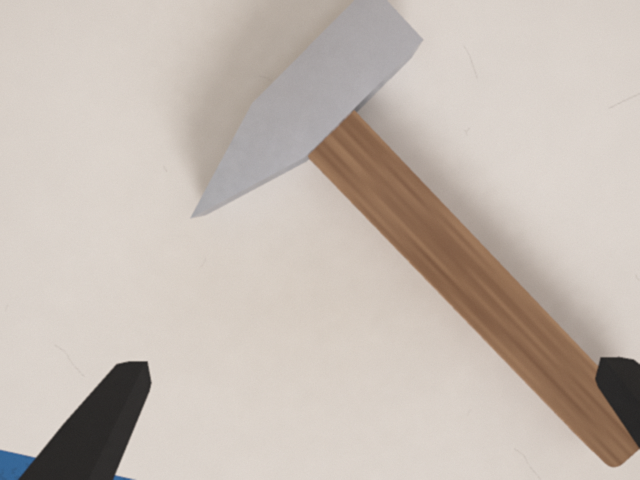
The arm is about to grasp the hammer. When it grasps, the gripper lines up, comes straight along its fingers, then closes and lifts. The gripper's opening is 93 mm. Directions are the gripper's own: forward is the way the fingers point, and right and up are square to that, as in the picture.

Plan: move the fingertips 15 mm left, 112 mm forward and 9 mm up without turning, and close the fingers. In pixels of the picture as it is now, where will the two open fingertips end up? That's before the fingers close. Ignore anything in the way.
(190, 168) and (428, 165)

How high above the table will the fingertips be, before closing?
8 mm

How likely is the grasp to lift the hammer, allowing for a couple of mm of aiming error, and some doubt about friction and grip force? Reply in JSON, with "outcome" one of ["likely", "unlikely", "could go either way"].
{"outcome": "unlikely"}

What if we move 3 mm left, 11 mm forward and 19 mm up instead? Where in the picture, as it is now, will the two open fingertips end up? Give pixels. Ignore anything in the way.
(139, 267) and (580, 262)

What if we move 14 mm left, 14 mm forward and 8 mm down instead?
(113, 360) and (505, 357)
